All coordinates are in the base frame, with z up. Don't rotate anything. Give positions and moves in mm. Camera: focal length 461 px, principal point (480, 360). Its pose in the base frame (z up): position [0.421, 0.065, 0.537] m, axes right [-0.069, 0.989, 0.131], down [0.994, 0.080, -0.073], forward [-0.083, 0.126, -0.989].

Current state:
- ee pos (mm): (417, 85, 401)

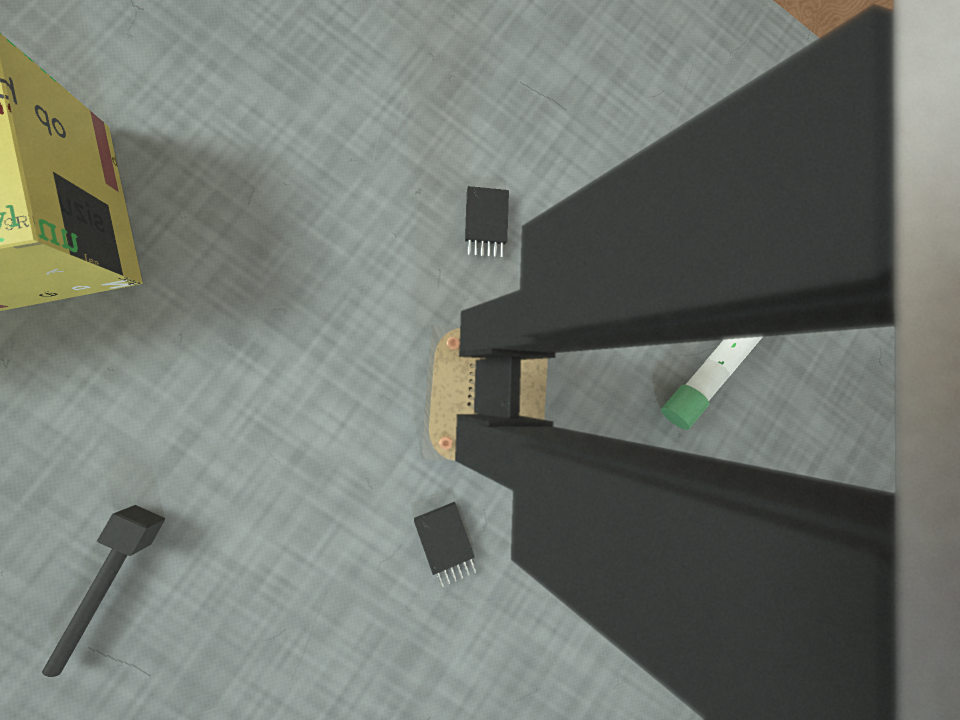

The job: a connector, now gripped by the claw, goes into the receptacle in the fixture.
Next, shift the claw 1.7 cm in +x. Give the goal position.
(434, 85, 401)
